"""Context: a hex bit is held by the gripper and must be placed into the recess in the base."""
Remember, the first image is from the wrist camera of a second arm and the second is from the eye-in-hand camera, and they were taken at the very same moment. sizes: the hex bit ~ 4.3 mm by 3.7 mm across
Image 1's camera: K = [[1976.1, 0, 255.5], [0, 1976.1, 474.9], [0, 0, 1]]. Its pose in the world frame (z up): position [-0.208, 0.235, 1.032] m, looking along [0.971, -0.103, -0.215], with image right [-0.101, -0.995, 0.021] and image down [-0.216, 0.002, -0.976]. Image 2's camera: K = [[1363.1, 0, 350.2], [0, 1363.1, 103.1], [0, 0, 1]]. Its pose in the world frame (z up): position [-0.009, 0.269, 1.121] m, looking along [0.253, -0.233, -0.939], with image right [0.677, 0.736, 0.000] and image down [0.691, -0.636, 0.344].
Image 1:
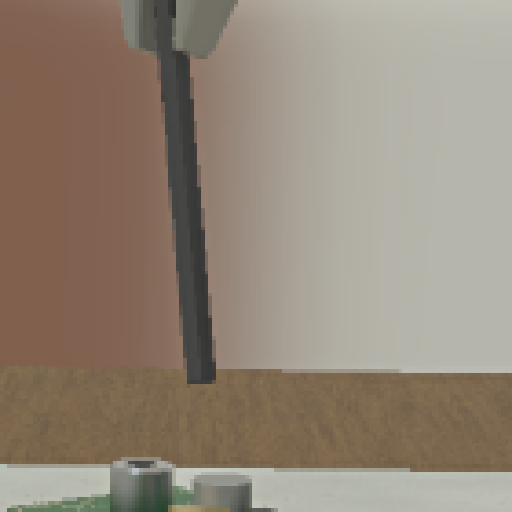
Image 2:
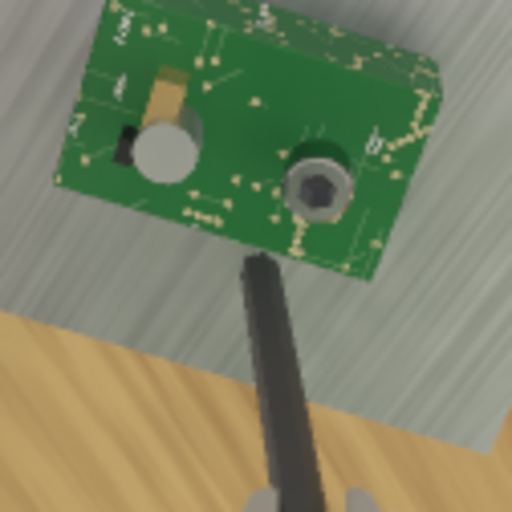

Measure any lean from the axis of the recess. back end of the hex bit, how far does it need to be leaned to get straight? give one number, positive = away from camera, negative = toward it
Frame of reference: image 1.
-6°

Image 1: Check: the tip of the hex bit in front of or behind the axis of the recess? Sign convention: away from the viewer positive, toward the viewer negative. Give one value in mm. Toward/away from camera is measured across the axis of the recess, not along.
-0.5

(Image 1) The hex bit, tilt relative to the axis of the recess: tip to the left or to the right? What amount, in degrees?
right, 6 degrees

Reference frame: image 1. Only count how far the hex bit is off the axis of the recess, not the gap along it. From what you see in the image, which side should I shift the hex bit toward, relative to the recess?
The left

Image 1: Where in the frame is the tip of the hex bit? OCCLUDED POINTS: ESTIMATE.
(201, 383)

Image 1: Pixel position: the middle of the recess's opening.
(141, 464)

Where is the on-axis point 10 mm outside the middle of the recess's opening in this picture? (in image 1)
(142, 385)

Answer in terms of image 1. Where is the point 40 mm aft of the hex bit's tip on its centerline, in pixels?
(173, 56)

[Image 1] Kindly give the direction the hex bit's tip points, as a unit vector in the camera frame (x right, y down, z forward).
[0.08, 0.99, 0.12]

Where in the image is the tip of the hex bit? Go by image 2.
(259, 267)

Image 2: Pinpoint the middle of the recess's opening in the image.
(317, 191)

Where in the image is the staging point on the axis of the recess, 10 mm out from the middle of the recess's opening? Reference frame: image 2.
(315, 230)

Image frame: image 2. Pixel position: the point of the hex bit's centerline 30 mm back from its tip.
(286, 430)

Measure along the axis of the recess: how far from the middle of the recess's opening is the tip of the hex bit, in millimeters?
10.5 mm

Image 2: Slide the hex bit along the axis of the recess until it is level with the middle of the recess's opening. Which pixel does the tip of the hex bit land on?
(265, 225)

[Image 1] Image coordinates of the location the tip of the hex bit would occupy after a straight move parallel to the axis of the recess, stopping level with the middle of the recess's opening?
(200, 465)

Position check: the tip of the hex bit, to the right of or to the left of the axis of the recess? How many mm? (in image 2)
left, 5.5 mm

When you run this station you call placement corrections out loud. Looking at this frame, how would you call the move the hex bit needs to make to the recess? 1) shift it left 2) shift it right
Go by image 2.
2

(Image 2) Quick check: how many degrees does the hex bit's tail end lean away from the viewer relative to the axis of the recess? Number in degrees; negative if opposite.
0

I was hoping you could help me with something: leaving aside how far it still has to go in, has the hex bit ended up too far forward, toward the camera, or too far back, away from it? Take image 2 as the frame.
back

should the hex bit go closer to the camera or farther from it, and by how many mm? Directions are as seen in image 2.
closer to the camera, 4.8 mm
